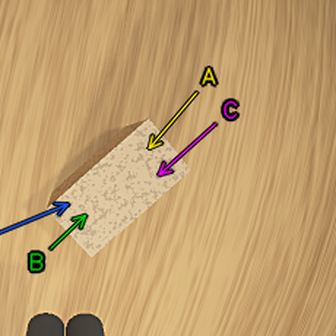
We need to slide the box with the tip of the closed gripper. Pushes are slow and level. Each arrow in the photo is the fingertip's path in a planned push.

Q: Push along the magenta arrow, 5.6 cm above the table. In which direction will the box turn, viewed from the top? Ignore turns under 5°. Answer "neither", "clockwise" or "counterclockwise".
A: clockwise
